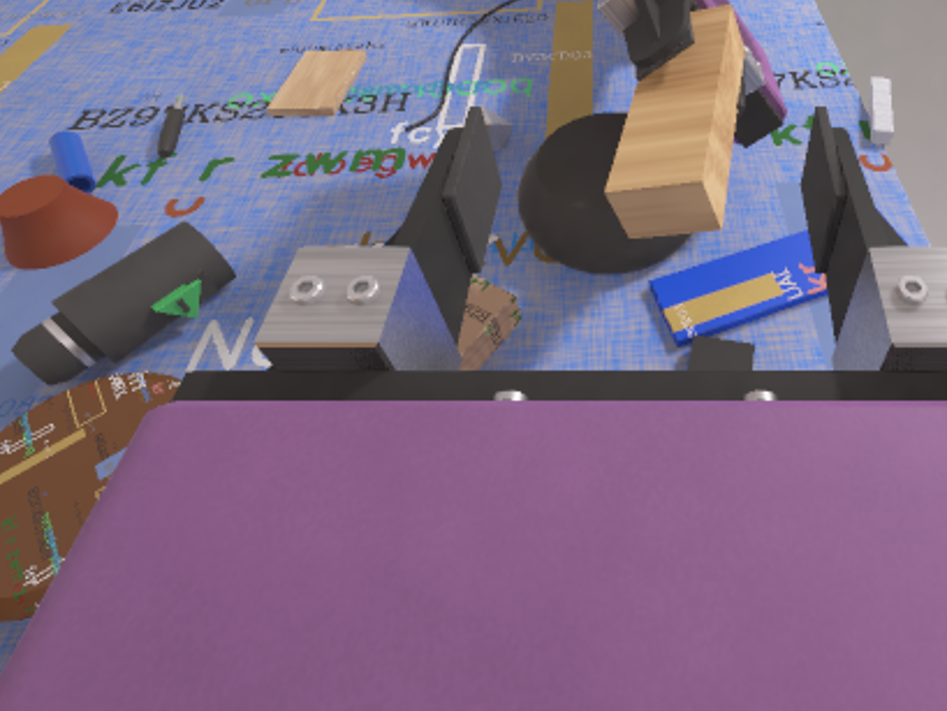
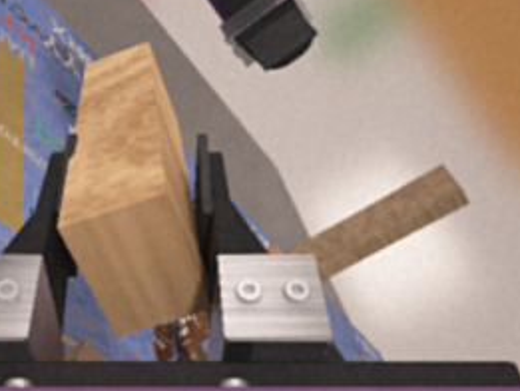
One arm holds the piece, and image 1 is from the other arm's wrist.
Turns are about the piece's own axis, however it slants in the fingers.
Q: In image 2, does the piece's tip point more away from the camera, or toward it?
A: Away
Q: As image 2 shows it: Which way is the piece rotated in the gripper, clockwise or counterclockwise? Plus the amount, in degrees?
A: Counterclockwise, 19 degrees
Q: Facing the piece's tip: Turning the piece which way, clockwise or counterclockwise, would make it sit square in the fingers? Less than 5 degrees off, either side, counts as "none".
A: Counterclockwise
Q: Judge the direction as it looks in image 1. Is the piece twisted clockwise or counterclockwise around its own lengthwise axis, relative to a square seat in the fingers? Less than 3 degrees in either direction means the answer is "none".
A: Clockwise
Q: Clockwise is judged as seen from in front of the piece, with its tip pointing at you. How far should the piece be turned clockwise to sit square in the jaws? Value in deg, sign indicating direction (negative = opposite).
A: -19
